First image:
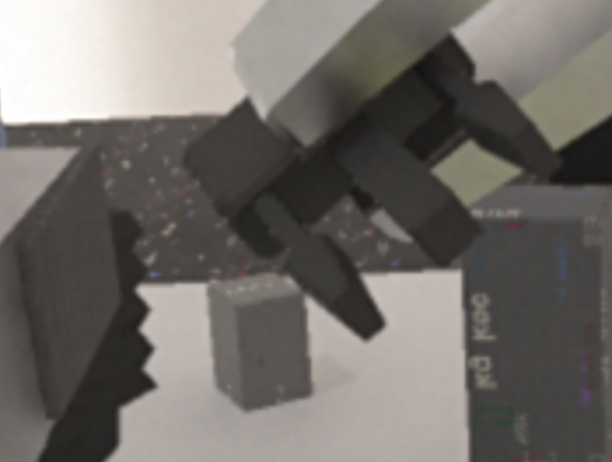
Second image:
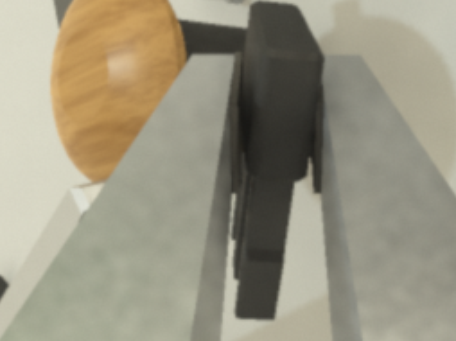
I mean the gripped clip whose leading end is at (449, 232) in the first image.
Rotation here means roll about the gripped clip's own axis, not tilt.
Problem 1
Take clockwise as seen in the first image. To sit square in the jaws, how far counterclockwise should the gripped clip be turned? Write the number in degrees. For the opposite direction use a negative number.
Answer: 4.8

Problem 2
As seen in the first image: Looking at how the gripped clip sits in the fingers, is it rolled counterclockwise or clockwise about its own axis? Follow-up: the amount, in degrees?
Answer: clockwise, 4.8°

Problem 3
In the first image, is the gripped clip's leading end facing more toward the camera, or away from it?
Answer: toward

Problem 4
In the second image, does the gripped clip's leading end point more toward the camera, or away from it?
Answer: away

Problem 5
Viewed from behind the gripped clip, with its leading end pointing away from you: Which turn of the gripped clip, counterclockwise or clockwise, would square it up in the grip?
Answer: clockwise
